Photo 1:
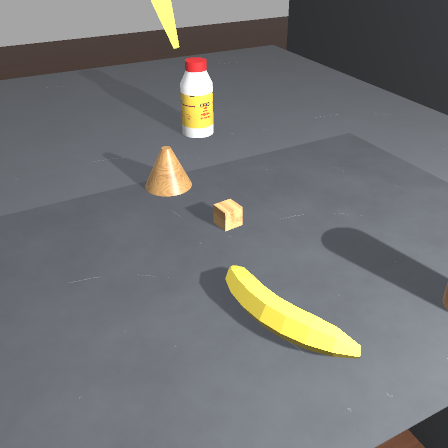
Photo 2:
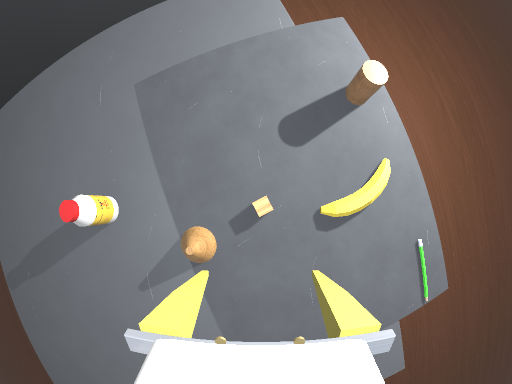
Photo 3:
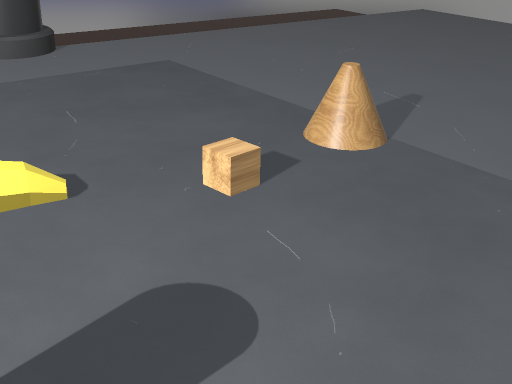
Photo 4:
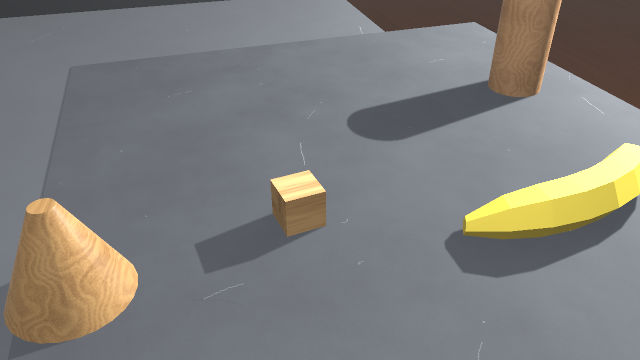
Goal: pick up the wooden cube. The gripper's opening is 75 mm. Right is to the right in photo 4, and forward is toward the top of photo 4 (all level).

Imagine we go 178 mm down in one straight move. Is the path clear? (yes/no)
yes
